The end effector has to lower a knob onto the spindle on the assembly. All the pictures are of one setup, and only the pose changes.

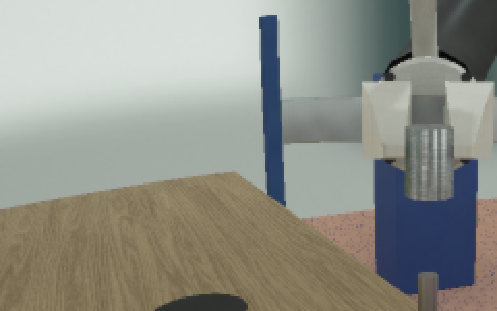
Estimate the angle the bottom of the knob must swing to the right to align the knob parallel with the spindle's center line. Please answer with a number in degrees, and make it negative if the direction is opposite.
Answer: 0.0
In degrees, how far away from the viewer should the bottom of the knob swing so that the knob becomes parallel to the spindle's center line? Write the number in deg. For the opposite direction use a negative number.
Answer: 0.0
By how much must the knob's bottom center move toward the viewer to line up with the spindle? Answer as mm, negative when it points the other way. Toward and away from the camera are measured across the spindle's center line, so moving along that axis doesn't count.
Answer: 0
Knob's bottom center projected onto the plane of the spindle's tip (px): (428, 274)
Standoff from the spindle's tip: 26 mm

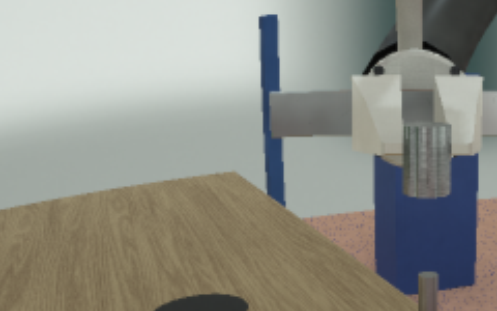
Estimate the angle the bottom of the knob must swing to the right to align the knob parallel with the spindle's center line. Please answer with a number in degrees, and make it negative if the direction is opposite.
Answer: 0.4
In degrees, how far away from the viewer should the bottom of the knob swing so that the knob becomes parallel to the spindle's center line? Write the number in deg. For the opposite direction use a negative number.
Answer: -1.2
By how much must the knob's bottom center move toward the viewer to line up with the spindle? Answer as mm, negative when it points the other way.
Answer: 2
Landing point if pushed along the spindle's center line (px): (426, 272)
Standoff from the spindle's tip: 27 mm

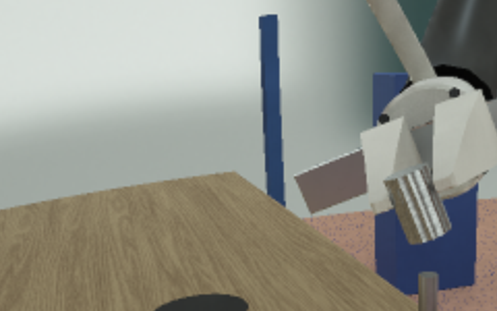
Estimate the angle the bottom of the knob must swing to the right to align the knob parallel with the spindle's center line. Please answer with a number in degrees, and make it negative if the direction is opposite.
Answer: -21.3
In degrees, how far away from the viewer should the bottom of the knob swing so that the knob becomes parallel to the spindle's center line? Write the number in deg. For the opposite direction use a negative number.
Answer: 0.4
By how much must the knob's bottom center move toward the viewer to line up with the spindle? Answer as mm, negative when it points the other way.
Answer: 2
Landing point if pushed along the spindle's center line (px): (430, 272)
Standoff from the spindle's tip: 13 mm

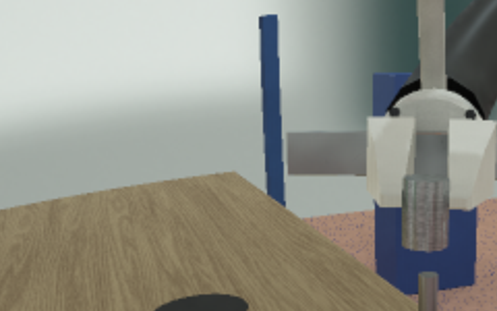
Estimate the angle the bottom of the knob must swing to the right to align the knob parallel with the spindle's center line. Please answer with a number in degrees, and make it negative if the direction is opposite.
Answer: 1.3
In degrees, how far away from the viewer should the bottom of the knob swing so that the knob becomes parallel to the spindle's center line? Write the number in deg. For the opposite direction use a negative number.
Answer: 0.2
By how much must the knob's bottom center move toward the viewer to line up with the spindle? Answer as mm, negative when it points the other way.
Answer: 0
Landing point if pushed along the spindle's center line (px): (424, 274)
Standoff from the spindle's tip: 10 mm

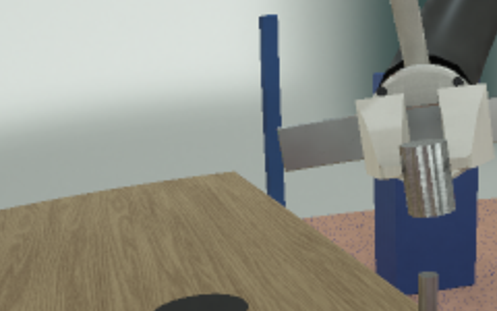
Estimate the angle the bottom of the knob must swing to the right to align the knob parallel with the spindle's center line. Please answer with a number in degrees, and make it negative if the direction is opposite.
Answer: -7.8
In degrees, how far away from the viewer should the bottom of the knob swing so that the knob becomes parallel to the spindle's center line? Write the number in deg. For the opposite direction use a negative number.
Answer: -0.4
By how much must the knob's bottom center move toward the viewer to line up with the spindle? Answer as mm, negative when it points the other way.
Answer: -2
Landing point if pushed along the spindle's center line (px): (431, 276)
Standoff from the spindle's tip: 22 mm

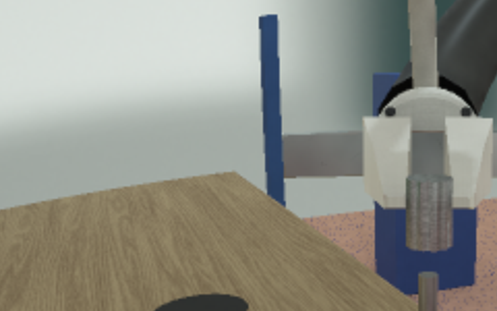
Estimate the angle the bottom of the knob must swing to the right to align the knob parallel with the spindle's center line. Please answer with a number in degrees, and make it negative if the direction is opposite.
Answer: 0.2
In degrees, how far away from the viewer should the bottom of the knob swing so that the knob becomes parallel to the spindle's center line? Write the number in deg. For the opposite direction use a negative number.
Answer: -0.1
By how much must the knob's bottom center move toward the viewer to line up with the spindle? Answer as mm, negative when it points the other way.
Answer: 0
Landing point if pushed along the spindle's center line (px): (428, 274)
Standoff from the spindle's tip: 10 mm

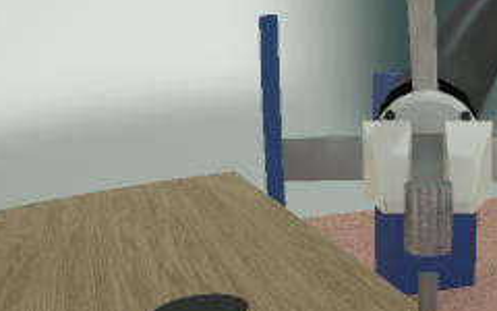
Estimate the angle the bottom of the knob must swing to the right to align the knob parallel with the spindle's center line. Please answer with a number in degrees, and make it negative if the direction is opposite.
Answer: 0.0
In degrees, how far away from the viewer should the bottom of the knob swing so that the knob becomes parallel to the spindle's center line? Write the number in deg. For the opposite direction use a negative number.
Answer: 0.0
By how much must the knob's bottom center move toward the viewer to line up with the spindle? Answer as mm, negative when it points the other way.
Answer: 0
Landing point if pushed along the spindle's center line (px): (428, 274)
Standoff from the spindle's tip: 8 mm

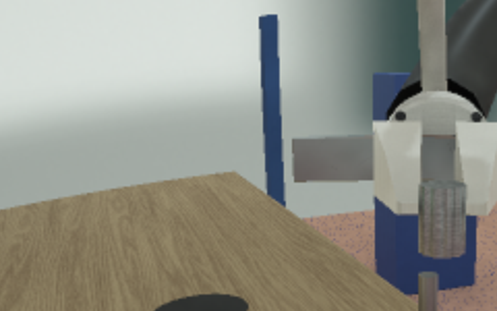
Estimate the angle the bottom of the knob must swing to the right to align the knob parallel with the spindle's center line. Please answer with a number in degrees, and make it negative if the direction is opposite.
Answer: 0.0
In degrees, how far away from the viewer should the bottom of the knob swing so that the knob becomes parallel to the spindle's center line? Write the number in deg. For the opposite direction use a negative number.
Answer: 0.0
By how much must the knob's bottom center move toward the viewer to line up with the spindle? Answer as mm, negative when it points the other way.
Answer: -1
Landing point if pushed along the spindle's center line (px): (441, 275)
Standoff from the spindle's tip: 8 mm
